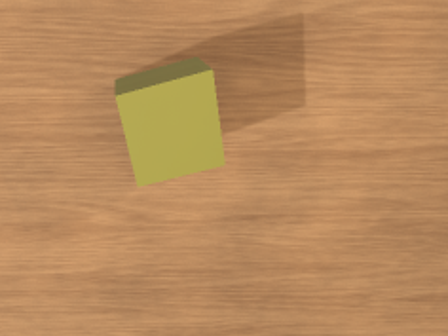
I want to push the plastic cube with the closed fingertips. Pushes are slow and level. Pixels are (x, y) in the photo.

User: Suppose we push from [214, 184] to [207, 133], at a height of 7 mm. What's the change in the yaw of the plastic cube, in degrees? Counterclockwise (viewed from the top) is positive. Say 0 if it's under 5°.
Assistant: 17
